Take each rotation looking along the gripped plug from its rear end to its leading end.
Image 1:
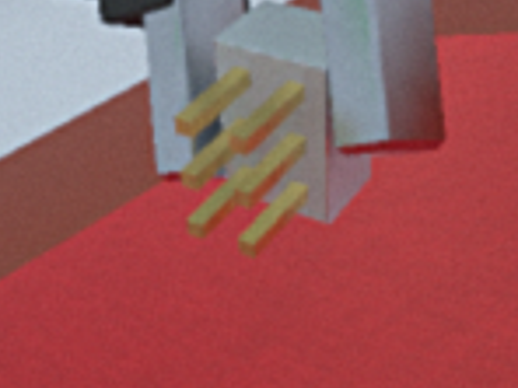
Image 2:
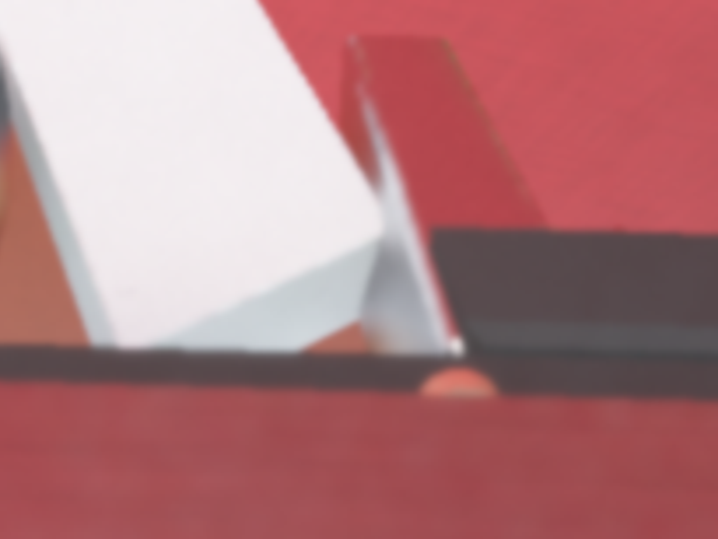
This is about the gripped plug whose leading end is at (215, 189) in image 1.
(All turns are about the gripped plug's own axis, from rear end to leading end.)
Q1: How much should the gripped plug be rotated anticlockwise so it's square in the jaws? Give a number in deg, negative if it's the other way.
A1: -25
